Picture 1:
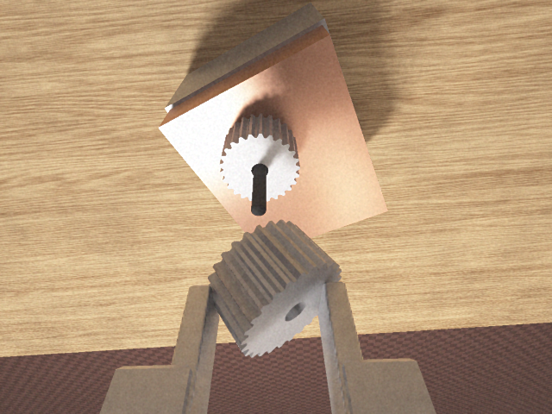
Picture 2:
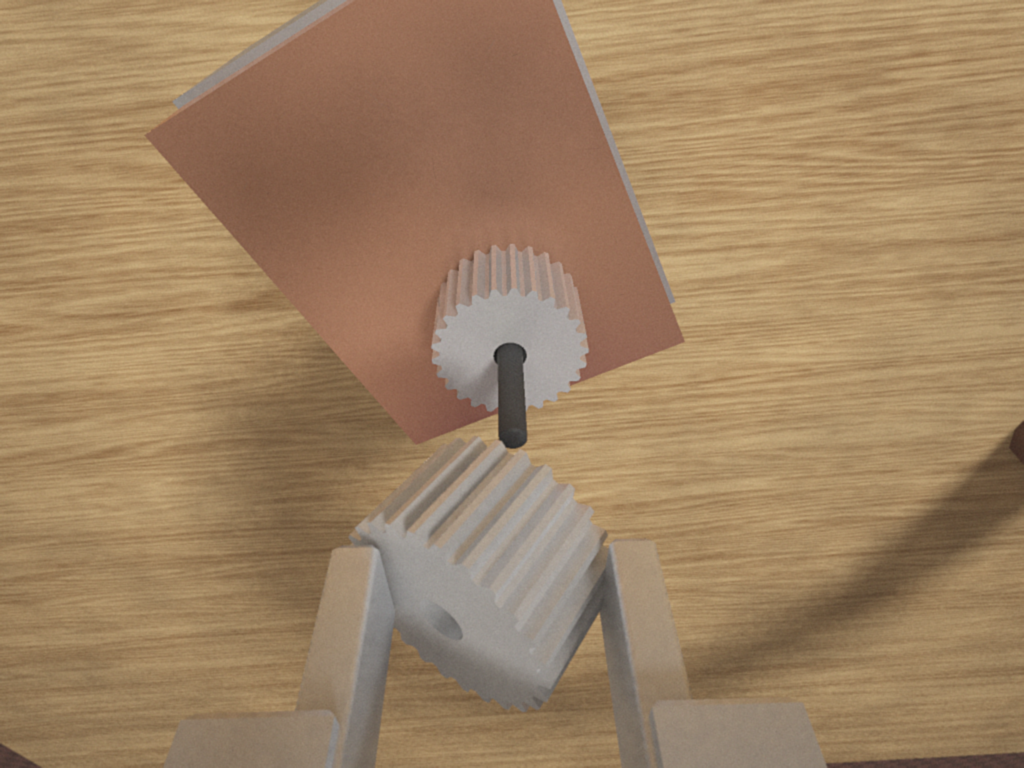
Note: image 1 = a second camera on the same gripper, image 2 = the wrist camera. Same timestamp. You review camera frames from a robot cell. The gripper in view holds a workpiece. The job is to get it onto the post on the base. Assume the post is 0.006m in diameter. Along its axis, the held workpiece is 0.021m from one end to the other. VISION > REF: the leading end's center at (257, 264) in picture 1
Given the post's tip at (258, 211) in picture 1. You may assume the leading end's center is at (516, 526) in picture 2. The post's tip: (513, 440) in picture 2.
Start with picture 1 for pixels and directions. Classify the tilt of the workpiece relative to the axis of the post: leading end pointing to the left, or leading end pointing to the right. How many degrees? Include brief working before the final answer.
Leading end at (257, 264)
20 mm back along its center line: (294, 309)
If it were straight, that would be at (255, 321)
The difference has a component of 38.9 px to the right
At about 3.43 px/mm, that's 38.9 / 3.43 = 11.3 mm
Its back end leans asin(11.3 / 20) = 34° that way, so its leading end points to the left
=> left, 34°

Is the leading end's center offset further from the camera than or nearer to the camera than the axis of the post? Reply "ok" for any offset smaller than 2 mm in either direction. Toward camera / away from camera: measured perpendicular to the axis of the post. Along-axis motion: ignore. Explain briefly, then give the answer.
Picture 1: leading end at (257, 264), post at (258, 211)
Picture 2: leading end at (516, 526), post at (513, 440)
Let g be the gap along the axis, d the offset away from picture 1's camera, and s the offset to the right in picture 1
s ≈ 0.2 mm
In picture 1 it looks 18.1 mm out along the axis: 0.67 g + 0.74 d = 18.1
In picture 2 it looks 14.6 mm out along the axis: 0.72 g - 0.69 d - 0.06 s = 14.6
Solving: g = 23.4 mm, d = 3.3 mm
=> further
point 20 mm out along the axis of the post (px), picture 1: (257, 250)
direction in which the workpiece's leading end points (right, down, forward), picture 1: [-0.59, -0.55, 0.59]
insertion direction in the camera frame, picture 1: [-0.02, -0.66, 0.75]
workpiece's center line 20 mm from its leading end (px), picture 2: (443, 617)
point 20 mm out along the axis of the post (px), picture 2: (515, 521)
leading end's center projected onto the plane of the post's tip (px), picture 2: (512, 429)
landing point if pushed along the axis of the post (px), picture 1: (258, 217)
